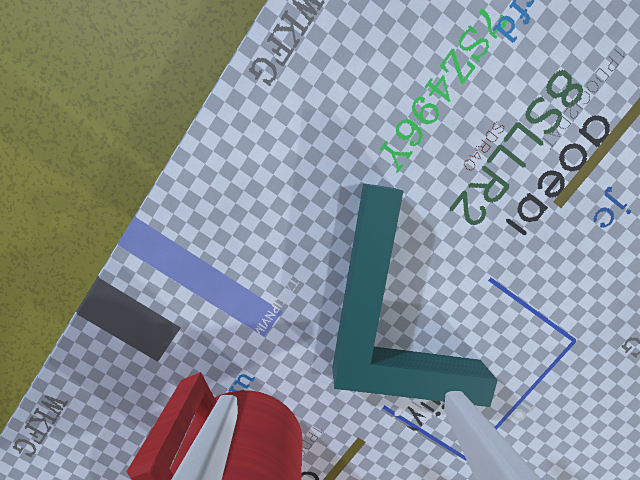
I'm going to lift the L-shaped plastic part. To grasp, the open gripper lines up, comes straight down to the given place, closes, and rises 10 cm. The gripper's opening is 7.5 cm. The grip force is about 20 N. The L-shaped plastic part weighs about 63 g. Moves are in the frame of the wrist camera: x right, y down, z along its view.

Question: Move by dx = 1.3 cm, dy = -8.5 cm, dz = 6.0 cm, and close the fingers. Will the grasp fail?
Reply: No

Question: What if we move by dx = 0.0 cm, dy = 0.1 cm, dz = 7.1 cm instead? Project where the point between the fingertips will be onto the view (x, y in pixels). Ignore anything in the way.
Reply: (334, 348)

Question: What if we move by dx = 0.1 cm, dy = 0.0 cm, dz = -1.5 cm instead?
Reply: (349, 424)
